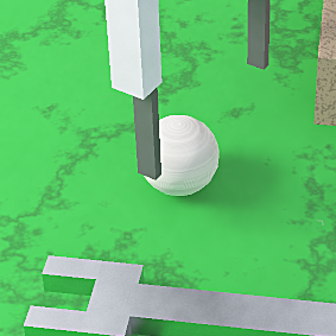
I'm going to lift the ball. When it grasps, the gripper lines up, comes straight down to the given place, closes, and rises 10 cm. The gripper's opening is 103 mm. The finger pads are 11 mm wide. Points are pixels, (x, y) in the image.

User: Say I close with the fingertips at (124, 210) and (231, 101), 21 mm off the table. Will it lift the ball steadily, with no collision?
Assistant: Yes.
